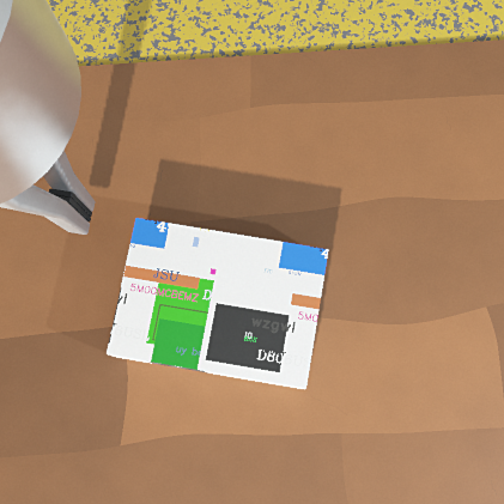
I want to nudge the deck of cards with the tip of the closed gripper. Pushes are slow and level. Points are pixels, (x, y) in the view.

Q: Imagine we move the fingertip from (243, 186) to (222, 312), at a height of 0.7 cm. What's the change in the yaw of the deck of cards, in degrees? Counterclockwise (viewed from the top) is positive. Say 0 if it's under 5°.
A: 0
